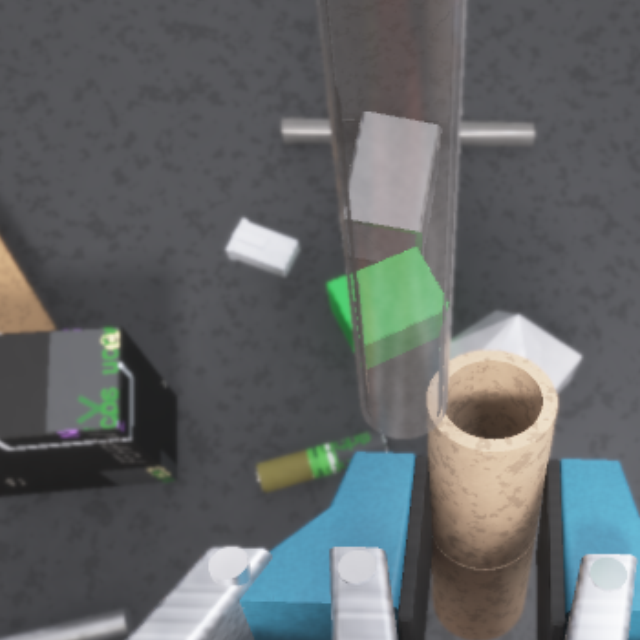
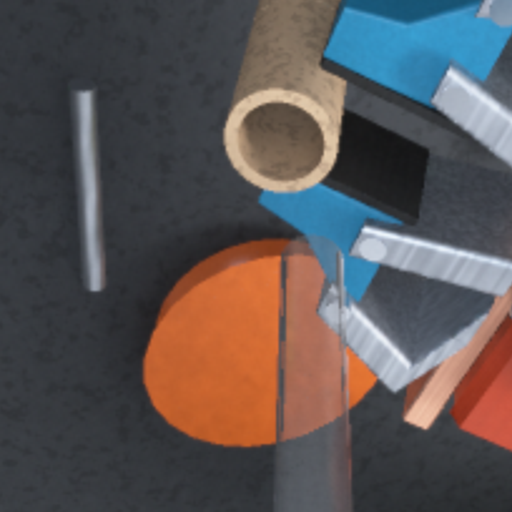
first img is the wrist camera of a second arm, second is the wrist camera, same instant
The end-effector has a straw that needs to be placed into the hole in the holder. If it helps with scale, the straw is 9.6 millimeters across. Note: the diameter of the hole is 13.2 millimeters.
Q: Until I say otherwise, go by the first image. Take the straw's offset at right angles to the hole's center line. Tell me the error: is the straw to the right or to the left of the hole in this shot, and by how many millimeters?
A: To the left, 10.5 millimeters

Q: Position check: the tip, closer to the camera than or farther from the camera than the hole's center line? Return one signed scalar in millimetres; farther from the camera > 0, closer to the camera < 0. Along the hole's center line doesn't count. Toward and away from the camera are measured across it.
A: -9.6

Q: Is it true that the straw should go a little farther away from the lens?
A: Yes

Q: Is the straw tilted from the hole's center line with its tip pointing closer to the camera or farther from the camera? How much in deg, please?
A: farther, 4.7°

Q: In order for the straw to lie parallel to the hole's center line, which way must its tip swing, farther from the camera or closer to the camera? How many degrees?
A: closer, 4.7°

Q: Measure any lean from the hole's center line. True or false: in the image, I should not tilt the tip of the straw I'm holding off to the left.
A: True

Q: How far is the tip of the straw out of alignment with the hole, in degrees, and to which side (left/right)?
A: 1.5 degrees, left
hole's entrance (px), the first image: (492, 398)
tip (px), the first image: (404, 402)
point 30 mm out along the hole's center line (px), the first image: (505, 212)
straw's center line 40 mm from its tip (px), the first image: (394, 88)
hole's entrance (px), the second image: (280, 142)
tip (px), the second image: (312, 261)
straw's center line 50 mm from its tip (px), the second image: (313, 506)
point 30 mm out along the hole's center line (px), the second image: (257, 261)
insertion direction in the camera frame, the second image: [0.06, -0.73, 0.68]
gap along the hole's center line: 11.1 mm
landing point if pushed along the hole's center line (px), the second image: (317, 220)
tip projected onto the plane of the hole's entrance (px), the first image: (408, 459)

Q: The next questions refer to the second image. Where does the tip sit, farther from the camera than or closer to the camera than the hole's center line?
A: farther

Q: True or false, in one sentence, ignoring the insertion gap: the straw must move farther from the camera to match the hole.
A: False, it must not move farther from the camera.

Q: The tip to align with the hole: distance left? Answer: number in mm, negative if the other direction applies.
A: 7.5

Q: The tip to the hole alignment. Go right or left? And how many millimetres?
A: left, 7.5 mm
